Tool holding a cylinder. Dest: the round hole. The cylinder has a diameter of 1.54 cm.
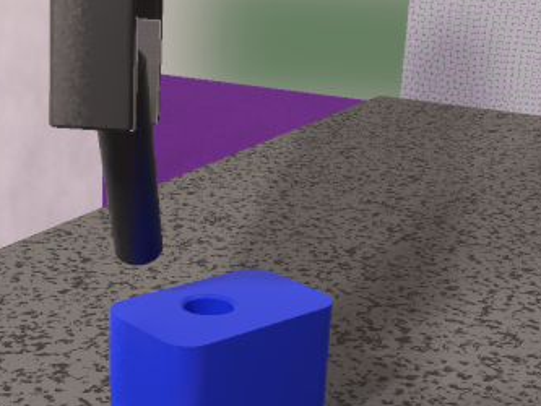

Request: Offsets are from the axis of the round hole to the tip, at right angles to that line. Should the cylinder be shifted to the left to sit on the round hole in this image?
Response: No
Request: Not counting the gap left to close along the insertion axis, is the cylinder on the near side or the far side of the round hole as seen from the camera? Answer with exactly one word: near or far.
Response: far
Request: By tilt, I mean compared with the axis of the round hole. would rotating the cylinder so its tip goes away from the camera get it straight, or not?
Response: no
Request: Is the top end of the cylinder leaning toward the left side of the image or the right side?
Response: Left side
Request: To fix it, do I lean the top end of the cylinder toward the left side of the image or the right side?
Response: Right side
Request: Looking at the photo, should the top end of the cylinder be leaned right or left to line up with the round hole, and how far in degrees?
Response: Right, 4°
